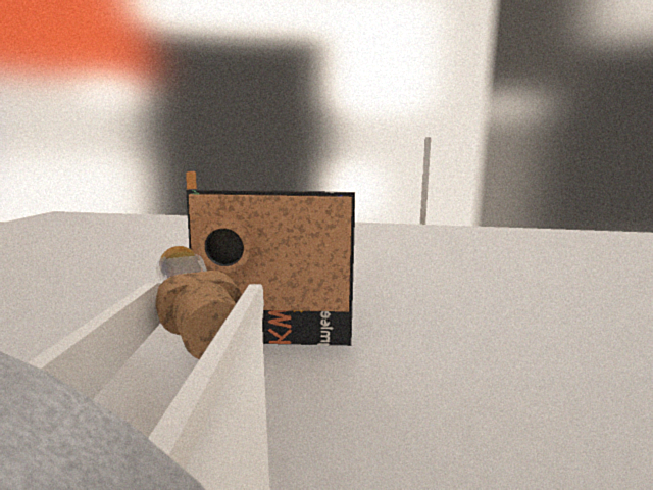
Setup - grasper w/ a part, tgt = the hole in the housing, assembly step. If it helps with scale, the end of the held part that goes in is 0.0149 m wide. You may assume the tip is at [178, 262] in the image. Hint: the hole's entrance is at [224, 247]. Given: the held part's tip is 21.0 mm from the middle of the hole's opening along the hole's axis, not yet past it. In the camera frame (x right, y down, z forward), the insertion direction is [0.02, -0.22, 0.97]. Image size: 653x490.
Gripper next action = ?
Swing the part's tail end 27 deg to the left and 3 deg toward the top of the picture, pivoting on its tip. Shift the part 14.1 mm to the right and 1.6 mm toward the top of the picture. Then push it straight in.

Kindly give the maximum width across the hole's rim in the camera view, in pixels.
36 px

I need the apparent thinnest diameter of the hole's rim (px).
34 px

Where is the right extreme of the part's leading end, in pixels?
[195, 260]

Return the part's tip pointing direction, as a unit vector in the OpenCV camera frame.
[-0.43, -0.25, 0.87]

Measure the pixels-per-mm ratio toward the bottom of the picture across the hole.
2.2

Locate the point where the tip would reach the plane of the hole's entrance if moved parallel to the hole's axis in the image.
[193, 250]
